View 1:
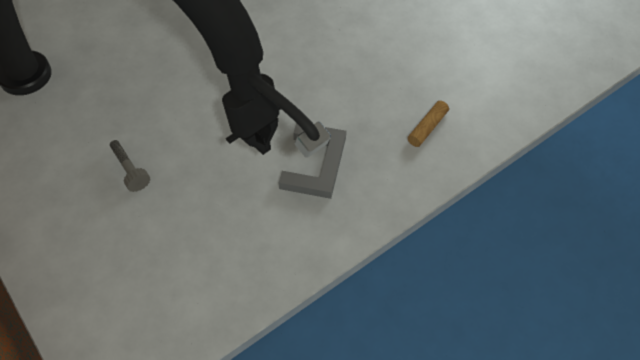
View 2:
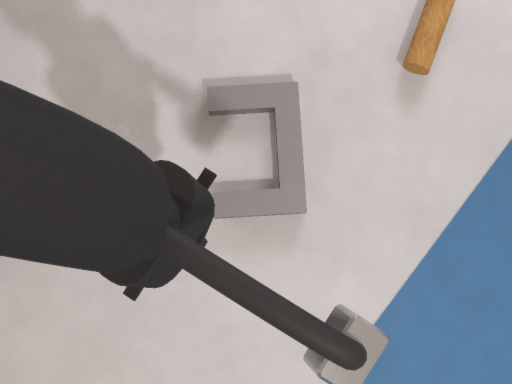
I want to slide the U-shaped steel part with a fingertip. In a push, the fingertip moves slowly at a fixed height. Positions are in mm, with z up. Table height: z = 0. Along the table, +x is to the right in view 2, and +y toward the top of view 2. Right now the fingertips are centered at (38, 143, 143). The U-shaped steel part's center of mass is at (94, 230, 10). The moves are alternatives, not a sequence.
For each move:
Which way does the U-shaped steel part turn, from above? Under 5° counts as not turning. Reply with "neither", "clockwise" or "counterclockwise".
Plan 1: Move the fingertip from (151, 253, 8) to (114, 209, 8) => clockwise
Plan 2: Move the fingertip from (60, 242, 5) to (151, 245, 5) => clockwise
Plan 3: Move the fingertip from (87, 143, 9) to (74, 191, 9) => clockwise
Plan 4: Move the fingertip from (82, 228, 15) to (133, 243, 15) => neither
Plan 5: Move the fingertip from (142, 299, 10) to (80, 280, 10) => counterclockwise
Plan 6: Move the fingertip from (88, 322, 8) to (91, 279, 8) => neither
